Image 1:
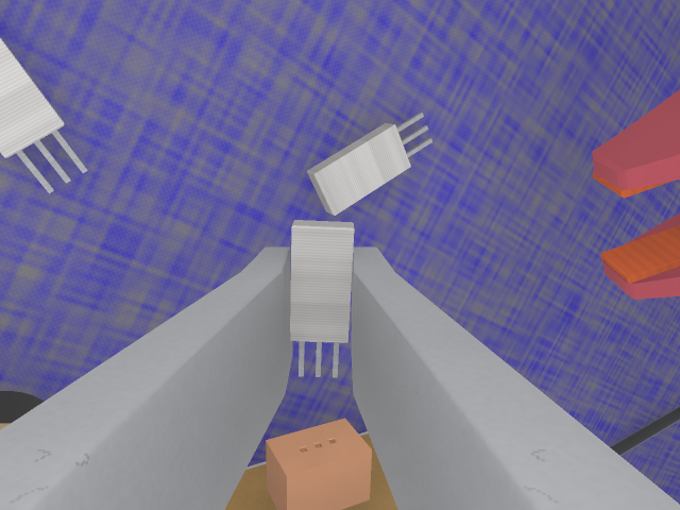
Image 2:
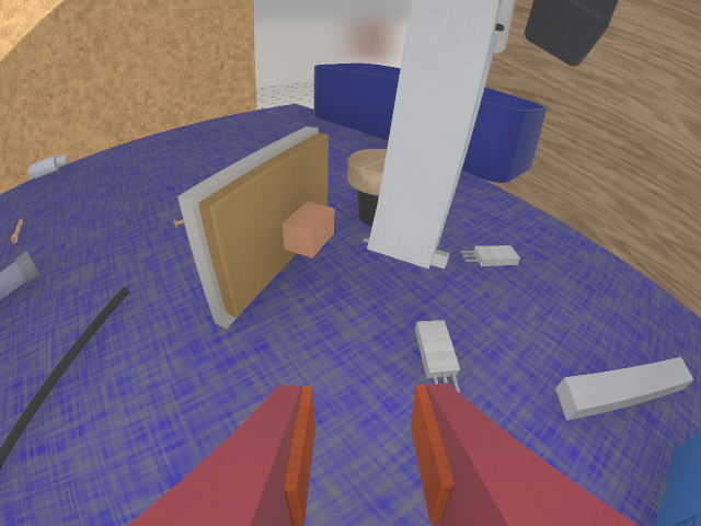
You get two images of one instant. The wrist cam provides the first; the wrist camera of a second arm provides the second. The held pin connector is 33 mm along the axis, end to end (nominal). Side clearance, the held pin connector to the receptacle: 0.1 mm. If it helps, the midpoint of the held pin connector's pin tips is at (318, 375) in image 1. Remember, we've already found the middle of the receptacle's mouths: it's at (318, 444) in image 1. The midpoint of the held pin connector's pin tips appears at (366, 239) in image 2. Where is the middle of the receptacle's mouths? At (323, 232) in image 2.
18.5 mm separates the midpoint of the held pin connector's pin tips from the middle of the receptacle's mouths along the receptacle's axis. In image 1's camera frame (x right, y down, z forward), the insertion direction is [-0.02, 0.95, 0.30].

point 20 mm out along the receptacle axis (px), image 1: (319, 364)
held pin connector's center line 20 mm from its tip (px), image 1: (321, 286)
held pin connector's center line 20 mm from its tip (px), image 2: (415, 251)
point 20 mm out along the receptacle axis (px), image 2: (368, 245)
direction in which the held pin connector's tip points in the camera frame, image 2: [-0.91, -0.26, 0.32]
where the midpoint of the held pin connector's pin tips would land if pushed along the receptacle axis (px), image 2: (324, 227)
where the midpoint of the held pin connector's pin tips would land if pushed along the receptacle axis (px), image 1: (317, 451)
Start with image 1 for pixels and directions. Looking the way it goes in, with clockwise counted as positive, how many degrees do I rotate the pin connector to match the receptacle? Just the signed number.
-27
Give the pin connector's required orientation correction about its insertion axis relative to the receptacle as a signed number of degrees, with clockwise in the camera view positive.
-27°
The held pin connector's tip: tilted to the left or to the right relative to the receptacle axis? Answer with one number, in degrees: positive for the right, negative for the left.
-1
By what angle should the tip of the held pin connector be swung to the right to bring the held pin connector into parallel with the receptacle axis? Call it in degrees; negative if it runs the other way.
1
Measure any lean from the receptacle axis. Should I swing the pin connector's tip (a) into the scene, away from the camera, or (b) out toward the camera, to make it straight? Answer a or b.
b
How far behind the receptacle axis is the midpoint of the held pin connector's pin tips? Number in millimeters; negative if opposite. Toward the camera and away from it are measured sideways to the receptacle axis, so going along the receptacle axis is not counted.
-2
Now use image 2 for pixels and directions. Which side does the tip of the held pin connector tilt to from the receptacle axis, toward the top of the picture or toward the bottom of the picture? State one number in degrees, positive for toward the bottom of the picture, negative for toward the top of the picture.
1
